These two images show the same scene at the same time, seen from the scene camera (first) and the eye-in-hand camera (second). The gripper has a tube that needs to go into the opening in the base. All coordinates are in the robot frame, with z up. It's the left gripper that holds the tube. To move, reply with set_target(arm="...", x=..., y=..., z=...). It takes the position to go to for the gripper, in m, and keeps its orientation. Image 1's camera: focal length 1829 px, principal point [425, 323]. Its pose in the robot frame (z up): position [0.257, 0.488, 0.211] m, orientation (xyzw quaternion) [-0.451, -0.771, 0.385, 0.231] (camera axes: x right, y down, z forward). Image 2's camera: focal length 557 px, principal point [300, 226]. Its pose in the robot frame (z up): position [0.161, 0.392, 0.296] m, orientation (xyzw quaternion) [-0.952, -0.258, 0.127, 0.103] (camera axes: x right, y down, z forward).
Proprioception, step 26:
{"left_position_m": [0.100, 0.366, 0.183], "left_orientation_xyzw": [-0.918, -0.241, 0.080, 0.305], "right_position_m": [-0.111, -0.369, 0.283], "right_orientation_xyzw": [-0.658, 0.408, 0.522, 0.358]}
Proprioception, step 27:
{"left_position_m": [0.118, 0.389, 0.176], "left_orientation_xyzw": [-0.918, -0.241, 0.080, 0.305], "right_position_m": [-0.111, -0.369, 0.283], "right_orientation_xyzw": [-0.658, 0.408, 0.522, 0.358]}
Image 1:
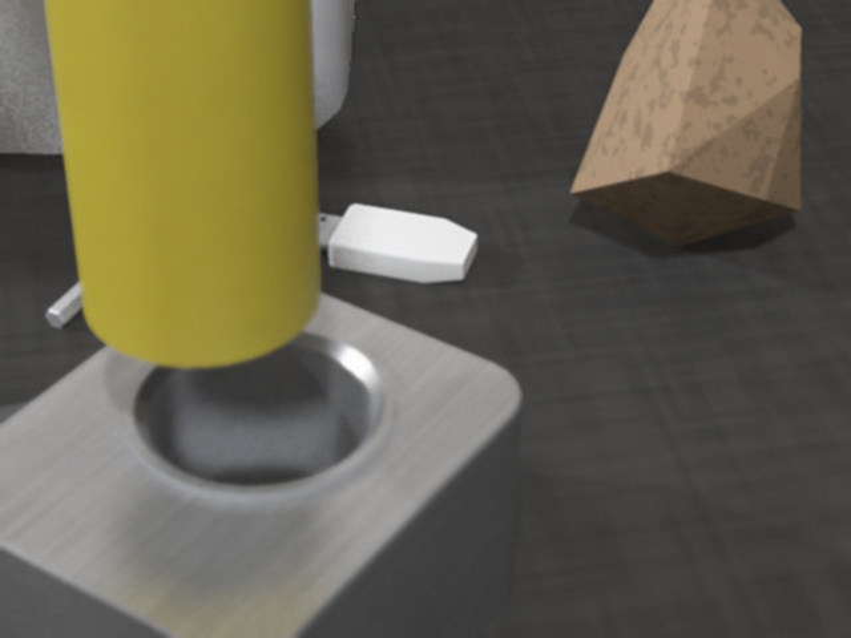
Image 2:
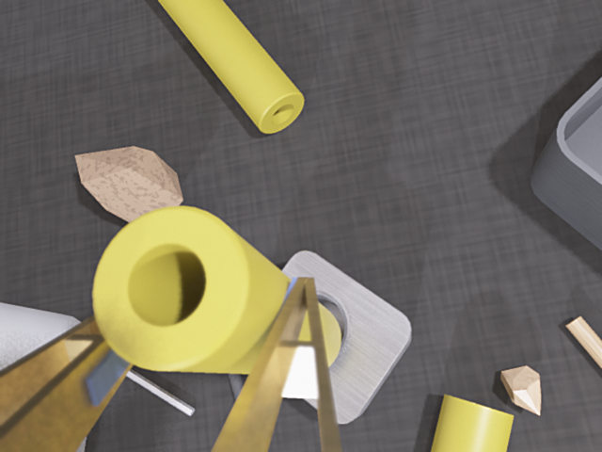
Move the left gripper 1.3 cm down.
set_target(arm="left", x=0.118, y=0.389, z=0.163)
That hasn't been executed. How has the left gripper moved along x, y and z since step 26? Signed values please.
[0.018, 0.023, -0.007]
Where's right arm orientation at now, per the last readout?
[-0.658, 0.408, 0.522, 0.358]
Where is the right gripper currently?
[-0.111, -0.369, 0.283]
